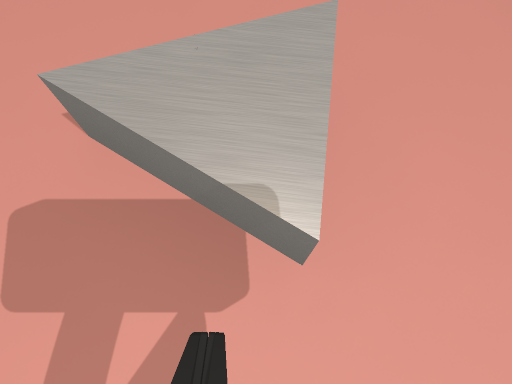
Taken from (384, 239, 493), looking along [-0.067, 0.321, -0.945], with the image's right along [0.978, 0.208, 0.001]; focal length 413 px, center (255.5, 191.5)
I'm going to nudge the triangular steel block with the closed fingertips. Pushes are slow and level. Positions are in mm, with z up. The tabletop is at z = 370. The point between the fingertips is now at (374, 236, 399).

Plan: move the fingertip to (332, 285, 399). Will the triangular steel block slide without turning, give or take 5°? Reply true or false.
false
